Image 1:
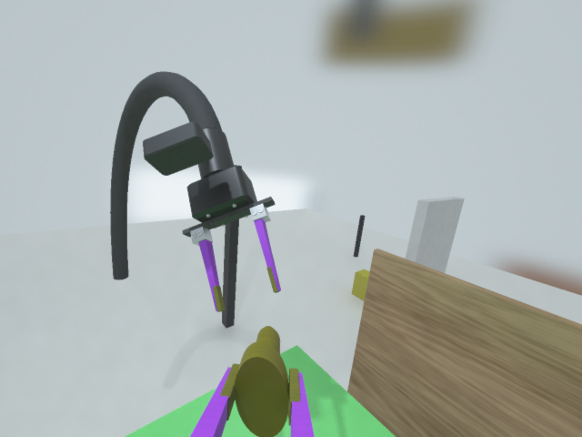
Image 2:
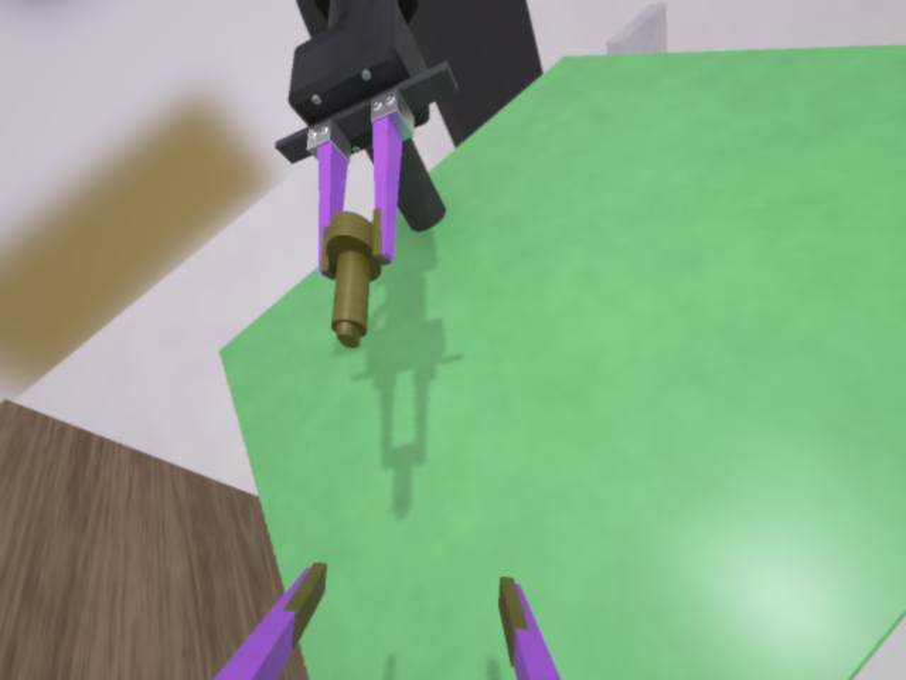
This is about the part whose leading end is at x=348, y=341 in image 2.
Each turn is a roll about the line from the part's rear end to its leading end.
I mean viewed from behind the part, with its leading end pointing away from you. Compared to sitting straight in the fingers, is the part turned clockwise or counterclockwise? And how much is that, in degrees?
counterclockwise, 14.2°
